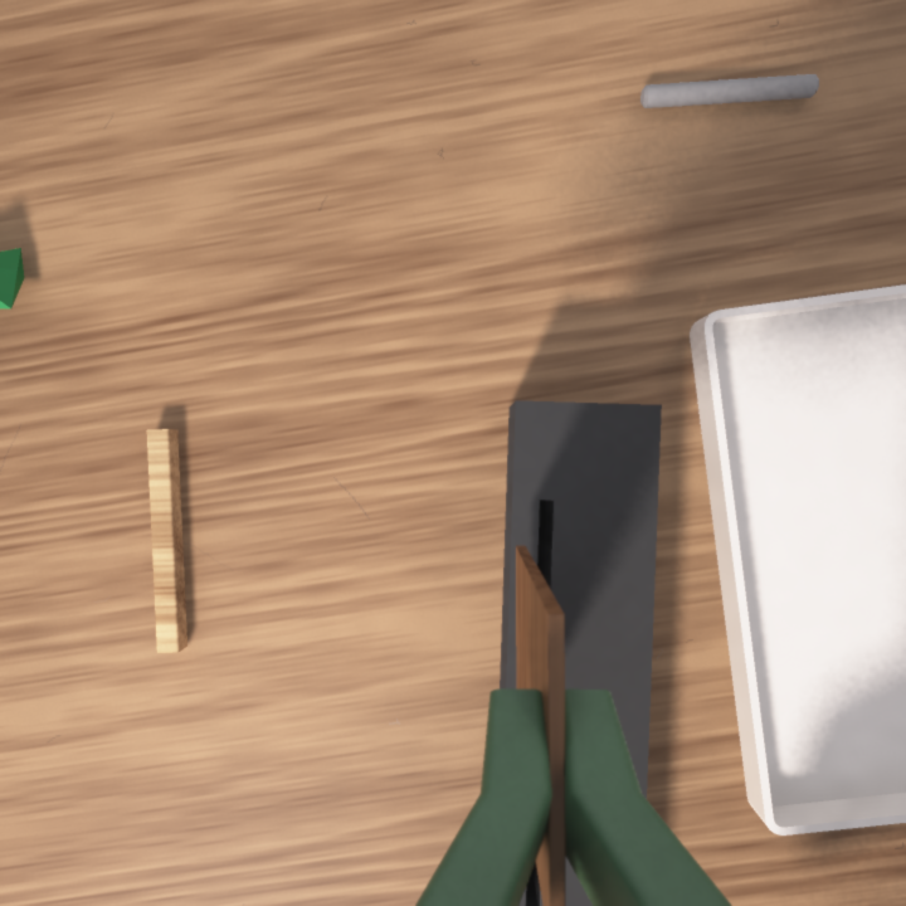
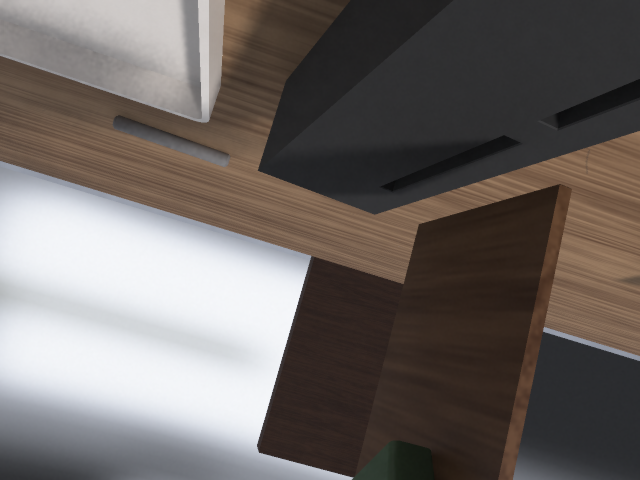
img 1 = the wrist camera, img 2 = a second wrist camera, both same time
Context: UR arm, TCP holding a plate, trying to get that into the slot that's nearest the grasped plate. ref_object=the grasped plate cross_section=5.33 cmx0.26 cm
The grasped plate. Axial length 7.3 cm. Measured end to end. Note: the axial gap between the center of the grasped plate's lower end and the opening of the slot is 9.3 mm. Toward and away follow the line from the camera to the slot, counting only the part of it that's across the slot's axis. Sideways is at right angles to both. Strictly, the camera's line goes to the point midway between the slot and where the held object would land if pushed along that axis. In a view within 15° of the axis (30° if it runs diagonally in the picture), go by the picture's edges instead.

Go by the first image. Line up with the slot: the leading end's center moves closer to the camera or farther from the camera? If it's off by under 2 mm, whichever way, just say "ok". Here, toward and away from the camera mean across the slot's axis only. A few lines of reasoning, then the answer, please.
The first image: leading end at [520, 643], slot at [543, 596]
The second image: leading end at [480, 209], slot at [437, 169]
Let g be the gap along the axis, d the offset away from the first image's camera, and s the offset to the right in the first image
s ≈ -10.3 mm
In the first image it looks 8.5 mm out along the axis: 0.25 g + 0.96 d + 0.11 s = 8.5
In the second image it looks 6.4 mm out along the axis: 0.94 g - 0.35 d - 0.03 s = 6.4
Solving: g = 9.3 mm, d = 7.6 mm
So: Closer

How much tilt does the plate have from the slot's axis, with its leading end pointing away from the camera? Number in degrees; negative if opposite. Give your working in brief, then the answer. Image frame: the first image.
Leading end at [520, 643]
50 mm back along its center line: [541, 721]
If it were straight, that would be at [541, 721]
The difference has a component of 0.0 px farther from the camera
At about 5.13 px/mm, that's 0.0 / 5.13 = 0.0 mm
Its tail end leans asin(0.0 / 50) = 0° that way
So: 0

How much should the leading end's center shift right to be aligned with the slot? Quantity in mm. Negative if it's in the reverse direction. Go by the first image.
10.3

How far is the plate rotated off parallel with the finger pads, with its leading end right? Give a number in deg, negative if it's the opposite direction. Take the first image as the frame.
0

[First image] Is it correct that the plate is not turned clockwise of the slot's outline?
Yes

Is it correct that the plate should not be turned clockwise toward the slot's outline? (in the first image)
No
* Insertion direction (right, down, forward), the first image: [0.04, -0.02, 1.00]
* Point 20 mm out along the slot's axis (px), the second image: [417, 250]
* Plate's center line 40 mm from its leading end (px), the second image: [437, 393]
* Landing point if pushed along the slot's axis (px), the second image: [489, 170]
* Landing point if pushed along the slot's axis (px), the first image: [518, 633]

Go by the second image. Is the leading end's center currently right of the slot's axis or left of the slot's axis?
Right

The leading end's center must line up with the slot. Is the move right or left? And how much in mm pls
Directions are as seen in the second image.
Left, 11.2 mm
